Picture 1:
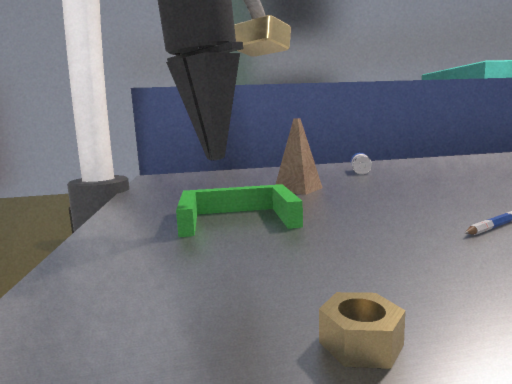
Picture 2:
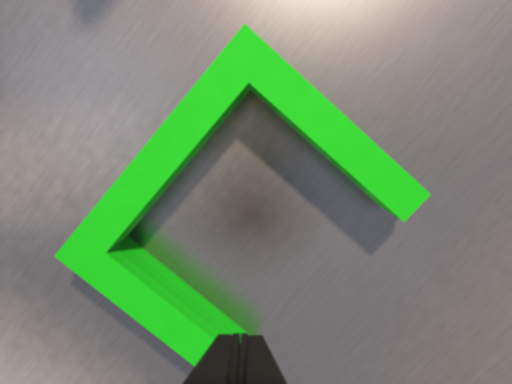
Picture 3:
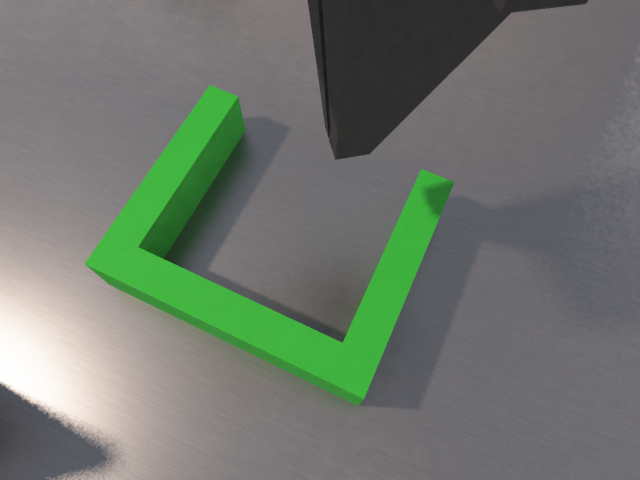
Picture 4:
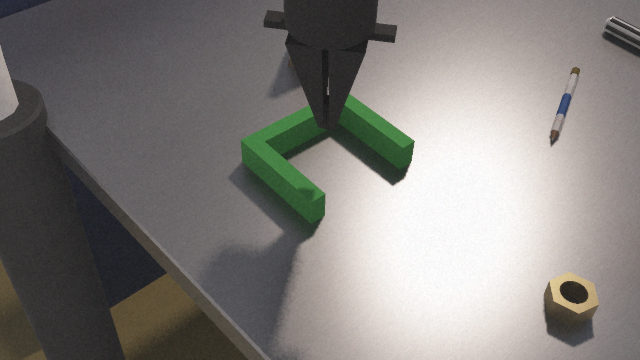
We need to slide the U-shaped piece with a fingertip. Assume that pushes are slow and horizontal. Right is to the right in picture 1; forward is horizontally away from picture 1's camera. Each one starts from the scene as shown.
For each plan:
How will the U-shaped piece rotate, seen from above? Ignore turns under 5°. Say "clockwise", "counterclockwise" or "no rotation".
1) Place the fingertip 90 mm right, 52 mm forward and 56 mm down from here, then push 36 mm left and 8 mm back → no rotation
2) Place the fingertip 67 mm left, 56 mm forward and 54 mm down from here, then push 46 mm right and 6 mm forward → clockwise
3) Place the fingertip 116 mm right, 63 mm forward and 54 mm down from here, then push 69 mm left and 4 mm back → counterclockwise
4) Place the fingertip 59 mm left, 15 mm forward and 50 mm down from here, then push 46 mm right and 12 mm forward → no rotation
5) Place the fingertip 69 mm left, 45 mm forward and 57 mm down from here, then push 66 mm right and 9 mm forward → clockwise
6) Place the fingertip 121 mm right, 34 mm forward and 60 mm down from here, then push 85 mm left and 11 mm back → clockwise
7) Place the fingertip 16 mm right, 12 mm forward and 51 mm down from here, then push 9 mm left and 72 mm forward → no rotation
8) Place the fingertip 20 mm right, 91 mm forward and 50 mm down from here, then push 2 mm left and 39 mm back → no rotation
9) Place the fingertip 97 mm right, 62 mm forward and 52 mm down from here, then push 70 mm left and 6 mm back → counterclockwise
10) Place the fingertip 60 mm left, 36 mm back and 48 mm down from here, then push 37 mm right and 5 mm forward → counterclockwise
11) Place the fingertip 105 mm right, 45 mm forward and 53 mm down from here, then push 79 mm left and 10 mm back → no rotation
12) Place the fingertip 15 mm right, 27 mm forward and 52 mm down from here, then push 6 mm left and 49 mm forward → no rotation
